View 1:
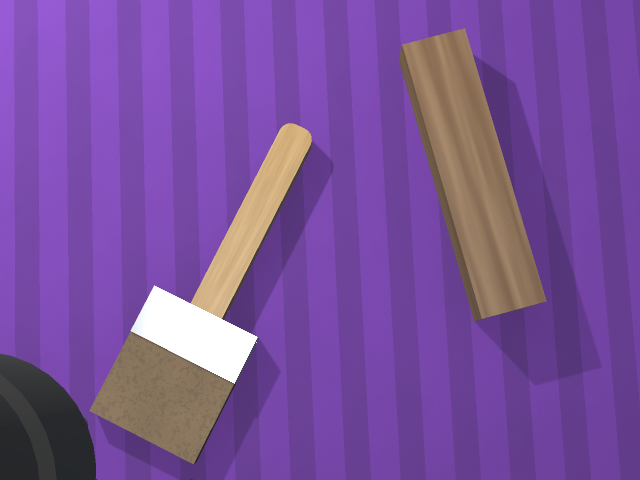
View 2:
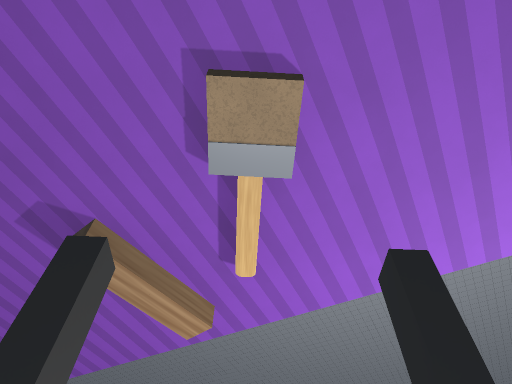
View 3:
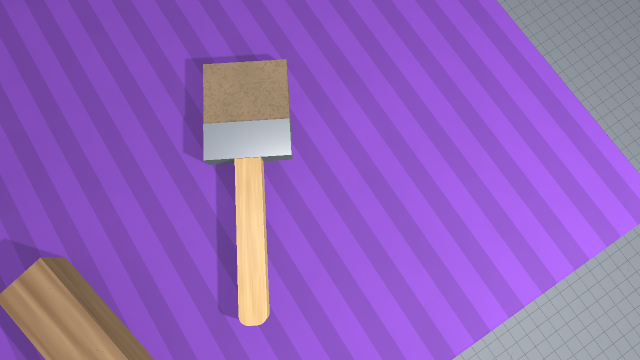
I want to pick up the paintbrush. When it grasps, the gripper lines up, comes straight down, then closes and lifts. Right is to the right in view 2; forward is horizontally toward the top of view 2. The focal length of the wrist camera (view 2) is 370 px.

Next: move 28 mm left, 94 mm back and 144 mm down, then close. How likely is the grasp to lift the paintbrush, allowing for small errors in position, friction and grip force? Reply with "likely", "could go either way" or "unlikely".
likely
